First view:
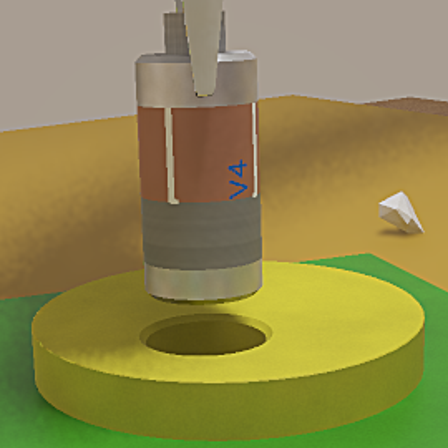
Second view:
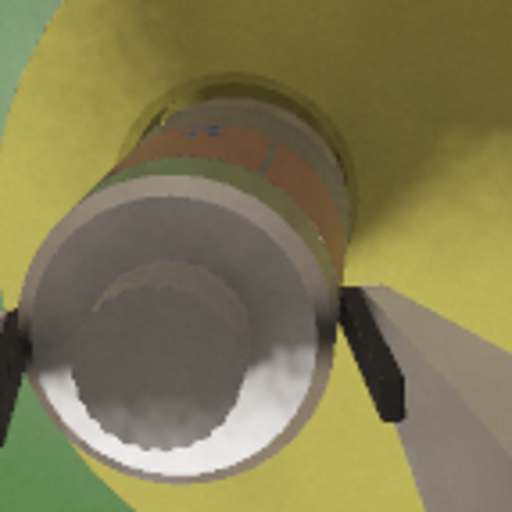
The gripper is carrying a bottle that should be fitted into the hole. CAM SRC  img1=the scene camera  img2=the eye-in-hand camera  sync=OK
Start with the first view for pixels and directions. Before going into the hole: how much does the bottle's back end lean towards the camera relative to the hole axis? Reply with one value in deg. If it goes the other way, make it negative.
-3

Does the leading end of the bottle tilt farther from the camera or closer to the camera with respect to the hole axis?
Closer

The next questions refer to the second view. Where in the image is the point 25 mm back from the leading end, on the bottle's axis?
(217, 245)

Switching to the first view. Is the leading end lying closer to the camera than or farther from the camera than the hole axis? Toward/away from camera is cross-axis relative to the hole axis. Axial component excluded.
Farther

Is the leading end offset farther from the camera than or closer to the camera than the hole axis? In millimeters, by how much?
2 mm farther

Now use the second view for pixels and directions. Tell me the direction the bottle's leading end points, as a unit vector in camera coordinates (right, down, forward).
[0.14, -0.21, 0.97]

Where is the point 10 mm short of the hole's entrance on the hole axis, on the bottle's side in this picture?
(223, 208)

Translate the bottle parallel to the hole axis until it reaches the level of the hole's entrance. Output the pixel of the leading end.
(246, 195)

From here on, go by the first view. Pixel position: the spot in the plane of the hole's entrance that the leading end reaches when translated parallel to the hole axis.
(205, 331)

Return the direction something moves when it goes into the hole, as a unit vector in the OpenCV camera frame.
[0.03, 0.97, 0.25]

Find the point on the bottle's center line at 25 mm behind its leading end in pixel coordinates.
(201, 212)

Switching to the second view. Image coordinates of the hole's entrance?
(233, 196)

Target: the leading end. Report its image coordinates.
(234, 211)

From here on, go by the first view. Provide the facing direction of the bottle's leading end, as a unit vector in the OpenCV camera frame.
[0.03, 0.98, 0.19]

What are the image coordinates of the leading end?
(204, 292)

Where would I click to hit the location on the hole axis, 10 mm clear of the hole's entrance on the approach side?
(204, 302)

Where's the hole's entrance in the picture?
(205, 333)
